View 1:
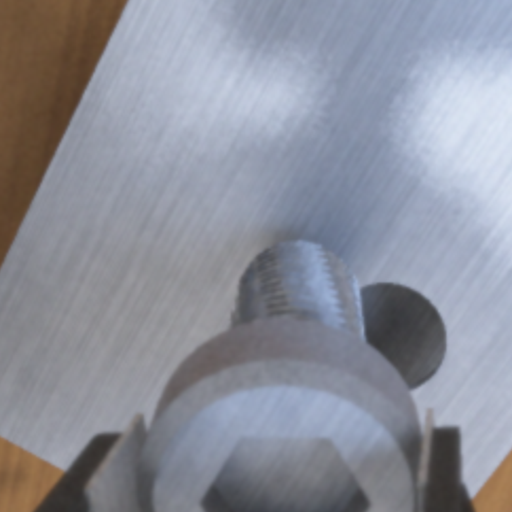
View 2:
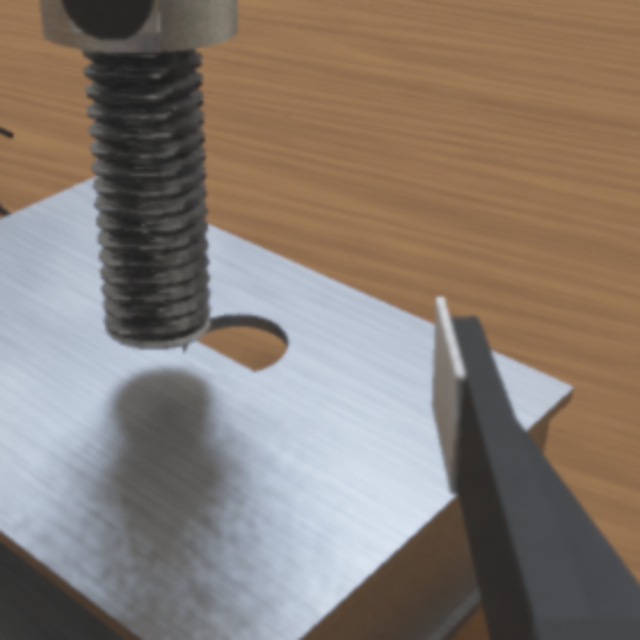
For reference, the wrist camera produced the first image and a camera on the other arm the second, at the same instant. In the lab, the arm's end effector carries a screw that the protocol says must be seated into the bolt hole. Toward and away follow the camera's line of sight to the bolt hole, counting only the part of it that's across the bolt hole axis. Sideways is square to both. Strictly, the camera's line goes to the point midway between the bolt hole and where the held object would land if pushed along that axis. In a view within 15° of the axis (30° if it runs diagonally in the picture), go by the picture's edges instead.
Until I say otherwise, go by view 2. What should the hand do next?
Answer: Tilt the screw's rear end 8 degrees towards the camera, pivoting on its tip. Move the screw 14.5 mm right and 10.0 mm away from the camera. Then slide it straight in.
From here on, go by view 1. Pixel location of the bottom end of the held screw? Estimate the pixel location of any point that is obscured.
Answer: [299, 297]
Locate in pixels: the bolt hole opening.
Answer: [387, 339]
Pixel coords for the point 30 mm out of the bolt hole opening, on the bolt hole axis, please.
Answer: [371, 411]
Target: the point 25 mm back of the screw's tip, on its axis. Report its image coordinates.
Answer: [295, 355]
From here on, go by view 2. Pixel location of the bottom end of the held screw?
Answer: [158, 327]
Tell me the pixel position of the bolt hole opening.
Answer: [235, 343]
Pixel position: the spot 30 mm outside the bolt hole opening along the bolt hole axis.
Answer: [228, 208]
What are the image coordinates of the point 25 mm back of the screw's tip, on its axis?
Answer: [150, 197]
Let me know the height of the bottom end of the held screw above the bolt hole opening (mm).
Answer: 11.8 mm
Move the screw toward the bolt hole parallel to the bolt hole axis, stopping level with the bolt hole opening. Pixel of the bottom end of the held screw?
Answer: [163, 378]
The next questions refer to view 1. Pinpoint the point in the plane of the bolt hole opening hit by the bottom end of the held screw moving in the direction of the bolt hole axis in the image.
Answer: [310, 275]
